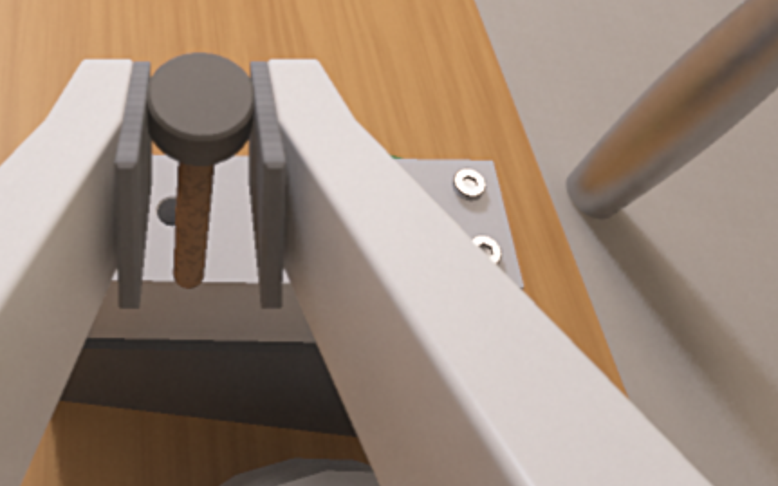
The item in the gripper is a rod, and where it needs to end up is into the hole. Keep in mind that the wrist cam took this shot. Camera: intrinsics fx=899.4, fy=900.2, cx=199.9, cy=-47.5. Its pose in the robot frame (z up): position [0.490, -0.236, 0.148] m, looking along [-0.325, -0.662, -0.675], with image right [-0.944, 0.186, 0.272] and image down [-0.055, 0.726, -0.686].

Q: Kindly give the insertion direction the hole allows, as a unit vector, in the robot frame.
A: [-0.27, 0.06, -0.96]
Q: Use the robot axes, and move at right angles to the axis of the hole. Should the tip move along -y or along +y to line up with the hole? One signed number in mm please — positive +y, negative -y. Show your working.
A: Move right ≈ -2.3 mm, along [-0.95, 0.14, 0.27]
Move to the far side ≈ 14.6 mm, along [-0.15, -0.99, -0.02]
y: -2.3 × 0.14 + 14.6 × -0.99 = -14.8 mm
Final answer: -14.8
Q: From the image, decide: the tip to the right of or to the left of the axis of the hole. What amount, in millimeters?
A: right, 2.3 mm
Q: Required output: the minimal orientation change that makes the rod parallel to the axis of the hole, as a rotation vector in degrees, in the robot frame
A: [0, 2, 0]
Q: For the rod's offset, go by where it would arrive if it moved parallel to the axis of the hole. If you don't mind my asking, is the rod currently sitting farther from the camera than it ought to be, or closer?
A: closer
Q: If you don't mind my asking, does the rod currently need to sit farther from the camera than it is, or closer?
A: farther
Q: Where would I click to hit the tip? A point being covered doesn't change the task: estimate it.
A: [188, 273]
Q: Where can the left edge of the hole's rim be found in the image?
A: [156, 211]
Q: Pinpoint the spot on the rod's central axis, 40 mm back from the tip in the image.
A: [199, 123]
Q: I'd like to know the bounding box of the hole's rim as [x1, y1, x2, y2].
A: [156, 197, 187, 225]
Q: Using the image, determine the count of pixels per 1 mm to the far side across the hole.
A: 5.2
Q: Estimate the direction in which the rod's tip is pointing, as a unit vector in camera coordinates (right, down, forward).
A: [-0.04, 0.72, 0.69]
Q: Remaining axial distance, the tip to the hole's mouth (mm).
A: 6.5 mm
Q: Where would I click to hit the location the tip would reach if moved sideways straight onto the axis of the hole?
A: [171, 191]
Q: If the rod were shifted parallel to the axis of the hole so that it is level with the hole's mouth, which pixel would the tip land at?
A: [189, 292]
